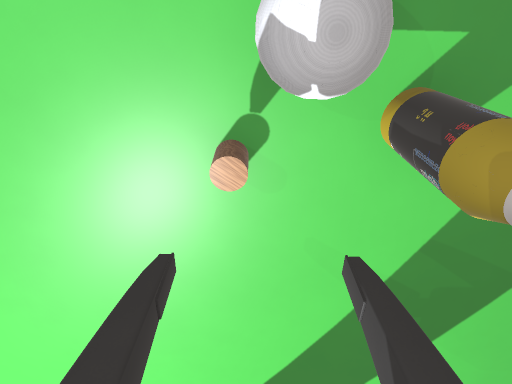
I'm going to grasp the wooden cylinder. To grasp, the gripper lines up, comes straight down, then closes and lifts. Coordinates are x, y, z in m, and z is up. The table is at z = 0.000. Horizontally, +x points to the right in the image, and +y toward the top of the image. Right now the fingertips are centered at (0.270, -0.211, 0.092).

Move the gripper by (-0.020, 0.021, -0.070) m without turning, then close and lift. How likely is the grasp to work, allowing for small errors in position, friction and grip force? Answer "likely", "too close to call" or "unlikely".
likely

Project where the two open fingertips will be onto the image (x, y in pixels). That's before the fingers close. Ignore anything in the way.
(164, 164) and (289, 166)

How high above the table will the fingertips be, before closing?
0.023 m
